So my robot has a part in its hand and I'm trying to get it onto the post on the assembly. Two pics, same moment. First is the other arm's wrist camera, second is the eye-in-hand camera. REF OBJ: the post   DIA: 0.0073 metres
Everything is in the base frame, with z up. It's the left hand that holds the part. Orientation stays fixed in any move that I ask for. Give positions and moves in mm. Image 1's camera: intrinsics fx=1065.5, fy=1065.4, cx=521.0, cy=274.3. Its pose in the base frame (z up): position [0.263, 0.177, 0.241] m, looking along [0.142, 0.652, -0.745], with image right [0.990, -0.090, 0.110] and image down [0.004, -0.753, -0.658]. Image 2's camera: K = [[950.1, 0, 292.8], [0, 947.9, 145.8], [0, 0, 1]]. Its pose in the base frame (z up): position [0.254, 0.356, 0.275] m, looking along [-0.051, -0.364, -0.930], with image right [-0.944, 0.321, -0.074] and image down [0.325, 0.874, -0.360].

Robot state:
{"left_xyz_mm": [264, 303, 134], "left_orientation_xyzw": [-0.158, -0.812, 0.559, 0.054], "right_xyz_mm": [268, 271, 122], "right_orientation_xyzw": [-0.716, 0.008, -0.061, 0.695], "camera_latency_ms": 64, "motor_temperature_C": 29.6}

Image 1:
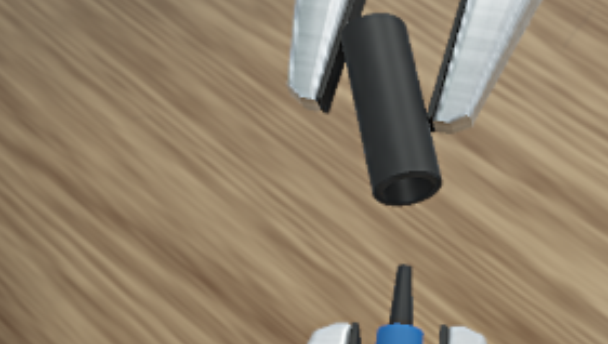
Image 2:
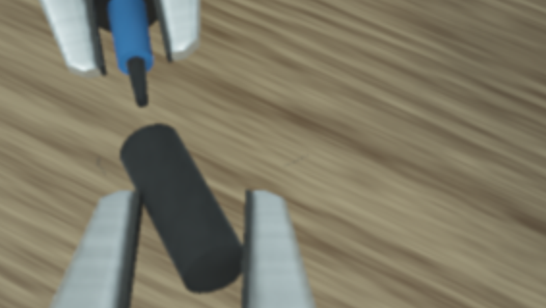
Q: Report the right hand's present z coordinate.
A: 122 mm
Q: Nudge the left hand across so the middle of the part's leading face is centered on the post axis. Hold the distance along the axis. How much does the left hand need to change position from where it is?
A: [0, 1, -2]
